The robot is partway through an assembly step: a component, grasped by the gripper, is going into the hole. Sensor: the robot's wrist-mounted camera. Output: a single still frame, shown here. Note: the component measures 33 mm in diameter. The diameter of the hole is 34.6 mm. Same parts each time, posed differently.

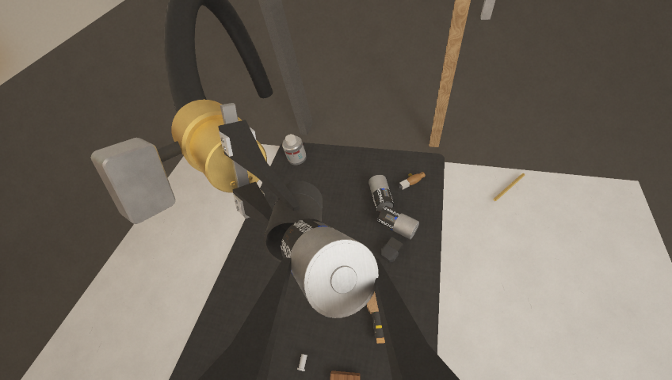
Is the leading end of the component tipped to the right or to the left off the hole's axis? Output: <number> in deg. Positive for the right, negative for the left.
-14
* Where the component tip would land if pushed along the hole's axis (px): (309, 230)

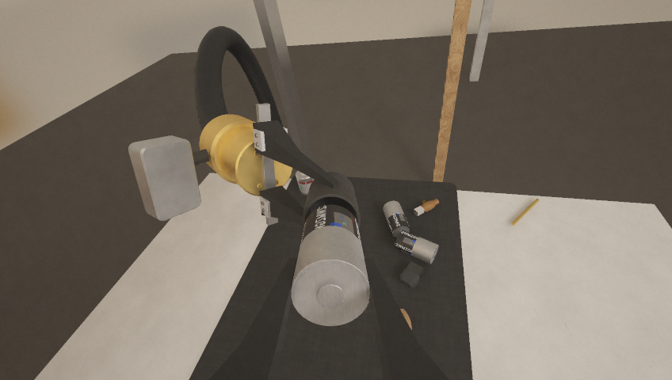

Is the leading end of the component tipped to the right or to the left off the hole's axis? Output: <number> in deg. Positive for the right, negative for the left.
0
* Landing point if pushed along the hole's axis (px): (331, 221)

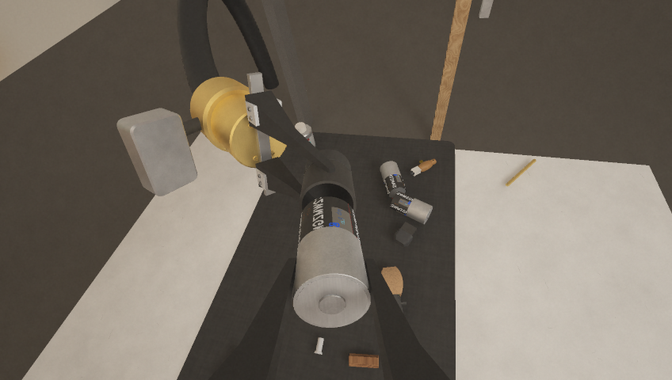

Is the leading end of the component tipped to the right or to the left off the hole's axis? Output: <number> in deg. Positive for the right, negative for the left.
-2
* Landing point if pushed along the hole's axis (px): (328, 203)

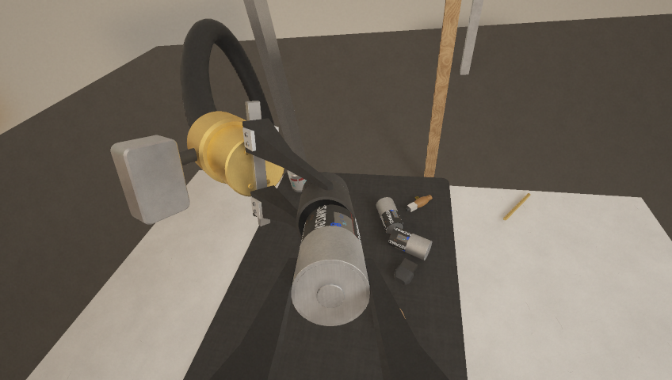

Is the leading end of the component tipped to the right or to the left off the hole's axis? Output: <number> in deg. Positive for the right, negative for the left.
+2
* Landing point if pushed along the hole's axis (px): (331, 225)

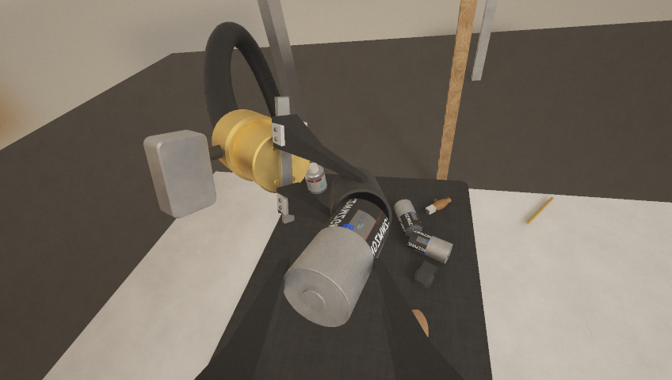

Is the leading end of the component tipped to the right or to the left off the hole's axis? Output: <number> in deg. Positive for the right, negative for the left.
+27
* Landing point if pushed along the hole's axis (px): (361, 218)

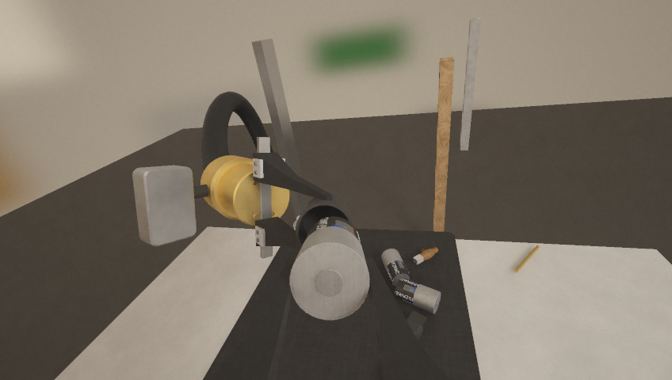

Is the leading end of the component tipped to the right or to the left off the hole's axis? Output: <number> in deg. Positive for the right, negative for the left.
+2
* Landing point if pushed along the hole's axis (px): (333, 238)

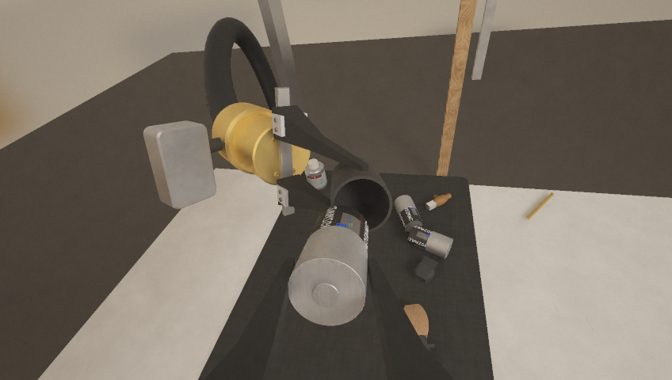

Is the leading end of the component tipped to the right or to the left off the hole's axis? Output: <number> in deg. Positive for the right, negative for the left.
+8
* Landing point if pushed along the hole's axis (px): (341, 226)

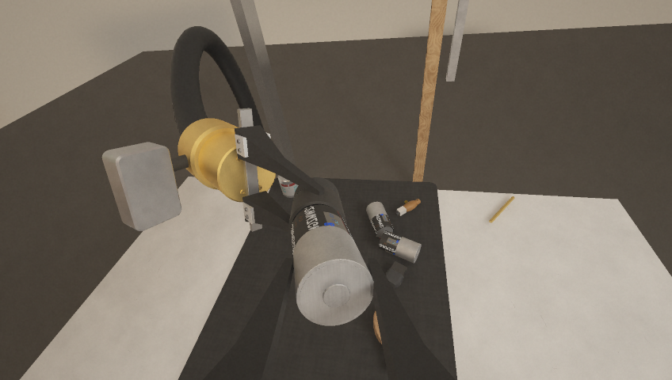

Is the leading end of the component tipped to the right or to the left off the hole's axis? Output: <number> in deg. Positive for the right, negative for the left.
-6
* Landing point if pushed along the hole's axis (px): (318, 222)
